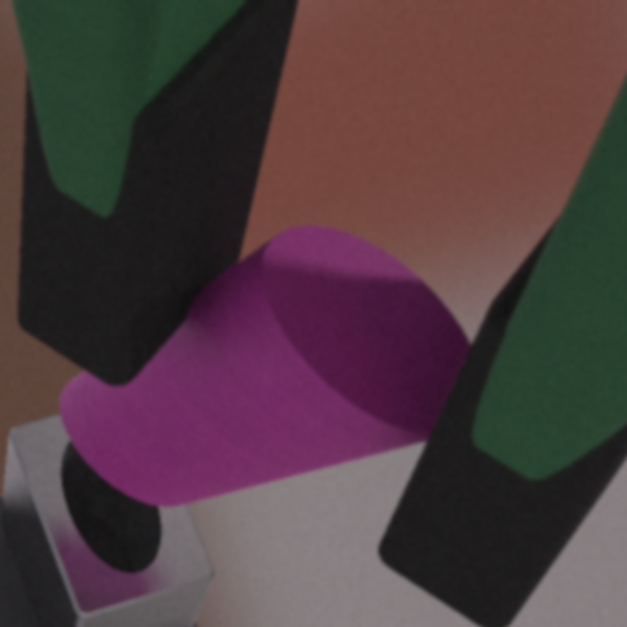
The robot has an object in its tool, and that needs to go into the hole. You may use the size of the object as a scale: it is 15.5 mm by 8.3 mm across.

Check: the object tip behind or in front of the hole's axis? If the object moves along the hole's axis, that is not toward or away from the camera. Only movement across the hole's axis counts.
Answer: in front
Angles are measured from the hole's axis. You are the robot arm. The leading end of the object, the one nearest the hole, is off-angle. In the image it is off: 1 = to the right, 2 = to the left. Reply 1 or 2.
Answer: 2
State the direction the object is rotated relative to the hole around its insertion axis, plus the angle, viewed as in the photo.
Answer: counterclockwise, 33°
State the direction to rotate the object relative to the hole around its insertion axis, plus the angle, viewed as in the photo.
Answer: clockwise, 33°
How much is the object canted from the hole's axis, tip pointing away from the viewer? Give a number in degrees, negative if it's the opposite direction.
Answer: 18
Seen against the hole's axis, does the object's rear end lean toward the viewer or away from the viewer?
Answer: toward
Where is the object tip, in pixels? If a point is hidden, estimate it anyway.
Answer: x=129, y=441
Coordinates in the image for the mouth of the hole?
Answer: x=110, y=500
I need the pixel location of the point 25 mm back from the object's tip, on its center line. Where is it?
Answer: x=206, y=406
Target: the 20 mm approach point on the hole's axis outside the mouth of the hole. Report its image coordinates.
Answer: x=133, y=407
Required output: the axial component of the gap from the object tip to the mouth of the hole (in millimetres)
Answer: 14.7
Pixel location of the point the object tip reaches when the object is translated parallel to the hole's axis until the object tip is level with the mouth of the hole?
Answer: x=113, y=507
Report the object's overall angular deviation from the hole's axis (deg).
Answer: 21
